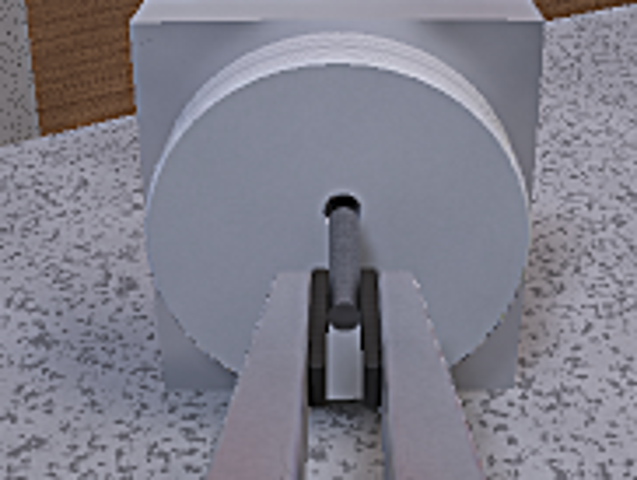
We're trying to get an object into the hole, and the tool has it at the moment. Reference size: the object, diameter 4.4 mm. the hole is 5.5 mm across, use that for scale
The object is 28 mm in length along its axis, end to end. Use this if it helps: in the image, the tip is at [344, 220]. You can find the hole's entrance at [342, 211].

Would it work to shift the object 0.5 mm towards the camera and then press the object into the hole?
Yes. It's already straight, so go ahead.
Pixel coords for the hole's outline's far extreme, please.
[342, 227]
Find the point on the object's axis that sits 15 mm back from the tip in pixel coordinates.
[344, 268]
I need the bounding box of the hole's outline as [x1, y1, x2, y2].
[325, 196, 360, 227]
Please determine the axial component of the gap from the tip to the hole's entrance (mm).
1.7
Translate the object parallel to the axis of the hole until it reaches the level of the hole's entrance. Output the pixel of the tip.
[344, 214]
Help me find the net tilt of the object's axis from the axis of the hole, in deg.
0
